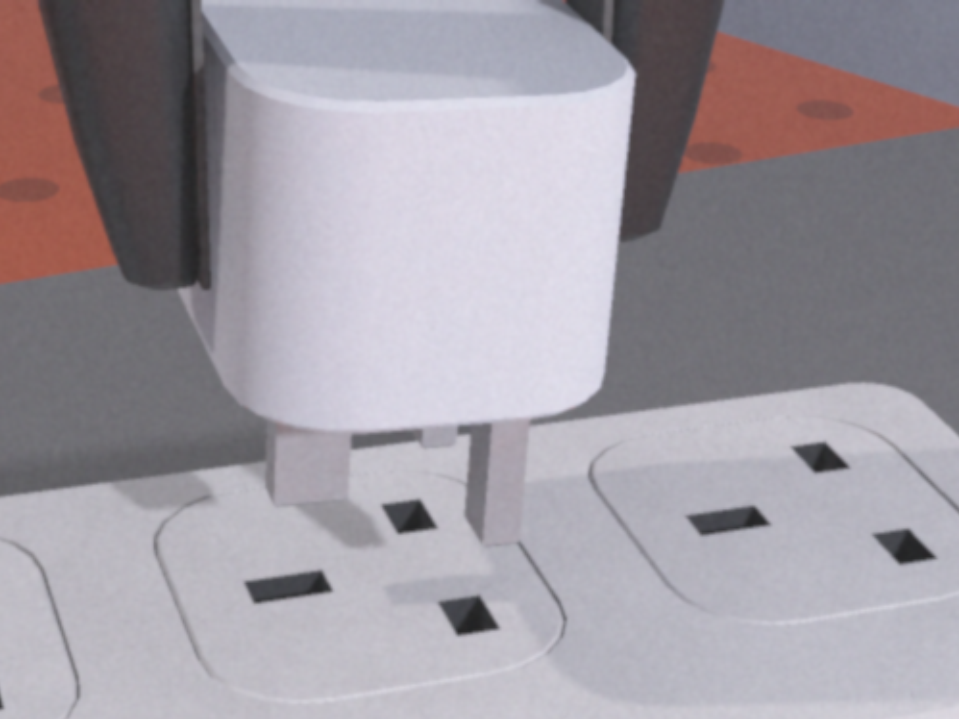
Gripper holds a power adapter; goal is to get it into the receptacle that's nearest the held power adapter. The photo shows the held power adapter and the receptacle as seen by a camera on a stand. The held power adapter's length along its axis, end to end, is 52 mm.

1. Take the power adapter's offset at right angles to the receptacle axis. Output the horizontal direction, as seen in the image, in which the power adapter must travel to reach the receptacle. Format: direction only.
left
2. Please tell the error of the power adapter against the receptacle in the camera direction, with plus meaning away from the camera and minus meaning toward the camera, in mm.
-1.5 mm
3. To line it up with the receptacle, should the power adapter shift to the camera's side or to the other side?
the other side
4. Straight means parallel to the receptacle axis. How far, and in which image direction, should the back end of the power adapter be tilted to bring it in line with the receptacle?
2.6° to the left
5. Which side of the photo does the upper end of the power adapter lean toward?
The right.
